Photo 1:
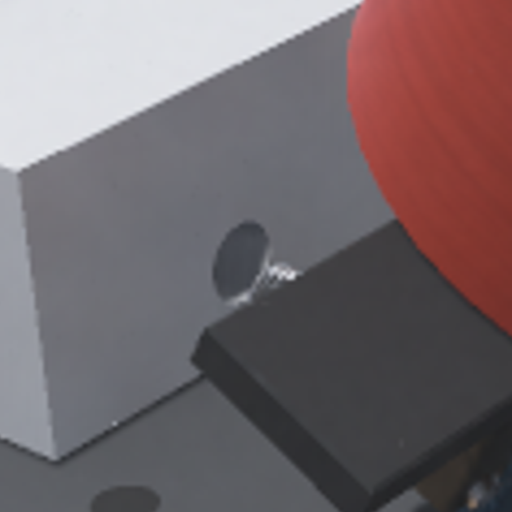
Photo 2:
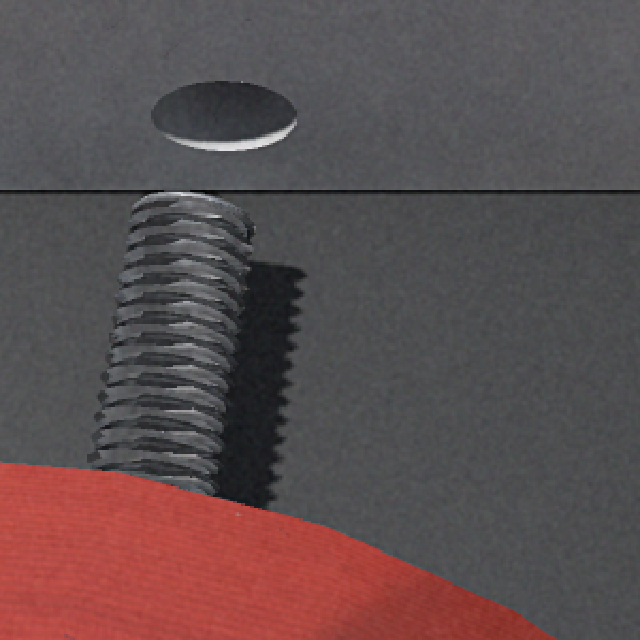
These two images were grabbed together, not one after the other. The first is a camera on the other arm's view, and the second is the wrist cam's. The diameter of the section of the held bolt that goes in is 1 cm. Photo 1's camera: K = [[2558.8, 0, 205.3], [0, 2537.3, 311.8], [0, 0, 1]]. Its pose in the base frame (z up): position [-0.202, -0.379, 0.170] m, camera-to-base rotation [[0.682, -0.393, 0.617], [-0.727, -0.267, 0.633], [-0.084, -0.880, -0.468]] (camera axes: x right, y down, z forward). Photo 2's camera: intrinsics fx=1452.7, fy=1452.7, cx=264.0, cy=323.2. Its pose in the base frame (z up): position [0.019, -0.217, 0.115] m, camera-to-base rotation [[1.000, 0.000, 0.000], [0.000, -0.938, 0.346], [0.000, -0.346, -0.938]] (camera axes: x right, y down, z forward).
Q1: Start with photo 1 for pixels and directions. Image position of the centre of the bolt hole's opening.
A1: [241, 262]
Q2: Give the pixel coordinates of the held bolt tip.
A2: [272, 297]
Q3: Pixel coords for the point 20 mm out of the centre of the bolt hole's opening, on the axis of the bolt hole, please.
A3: [355, 301]
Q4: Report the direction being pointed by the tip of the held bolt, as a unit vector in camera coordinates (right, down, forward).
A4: [-0.63, -0.31, 0.71]
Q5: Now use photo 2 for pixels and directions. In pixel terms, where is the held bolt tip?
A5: [193, 217]
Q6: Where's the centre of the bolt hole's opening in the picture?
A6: [224, 117]
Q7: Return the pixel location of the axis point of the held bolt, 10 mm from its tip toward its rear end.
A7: [174, 336]
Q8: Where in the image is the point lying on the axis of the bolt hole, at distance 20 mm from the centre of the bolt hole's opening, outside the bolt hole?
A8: [221, 360]
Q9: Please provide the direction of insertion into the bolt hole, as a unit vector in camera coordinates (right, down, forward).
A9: [0.00, -0.94, 0.35]
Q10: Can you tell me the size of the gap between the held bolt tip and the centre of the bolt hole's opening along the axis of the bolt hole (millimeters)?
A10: 7.5 mm
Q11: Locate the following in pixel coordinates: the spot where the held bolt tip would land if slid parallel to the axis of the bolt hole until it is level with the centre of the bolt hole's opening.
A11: [195, 130]
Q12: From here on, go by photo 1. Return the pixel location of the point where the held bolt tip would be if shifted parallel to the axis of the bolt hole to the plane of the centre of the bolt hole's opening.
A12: [231, 283]
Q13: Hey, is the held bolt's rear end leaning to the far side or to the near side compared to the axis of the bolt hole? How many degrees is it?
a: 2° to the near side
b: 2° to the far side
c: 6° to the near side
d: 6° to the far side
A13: c
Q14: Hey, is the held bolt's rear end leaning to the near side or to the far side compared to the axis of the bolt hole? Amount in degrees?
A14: near side, 6°
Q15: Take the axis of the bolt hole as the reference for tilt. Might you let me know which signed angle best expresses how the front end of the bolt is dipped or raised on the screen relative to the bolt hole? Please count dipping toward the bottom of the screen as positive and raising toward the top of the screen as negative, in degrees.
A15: -4°
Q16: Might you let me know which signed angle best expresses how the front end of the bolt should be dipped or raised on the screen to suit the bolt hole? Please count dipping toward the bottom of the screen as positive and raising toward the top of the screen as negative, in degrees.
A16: +4°
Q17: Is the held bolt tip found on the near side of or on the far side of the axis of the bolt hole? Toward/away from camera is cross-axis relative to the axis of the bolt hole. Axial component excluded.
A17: near side
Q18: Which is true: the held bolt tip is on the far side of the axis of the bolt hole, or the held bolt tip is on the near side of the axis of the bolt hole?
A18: near side
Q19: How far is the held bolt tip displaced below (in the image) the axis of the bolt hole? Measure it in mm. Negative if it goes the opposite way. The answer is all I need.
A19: 3.1
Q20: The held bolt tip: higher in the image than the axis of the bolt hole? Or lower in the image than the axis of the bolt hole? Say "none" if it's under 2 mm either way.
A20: lower
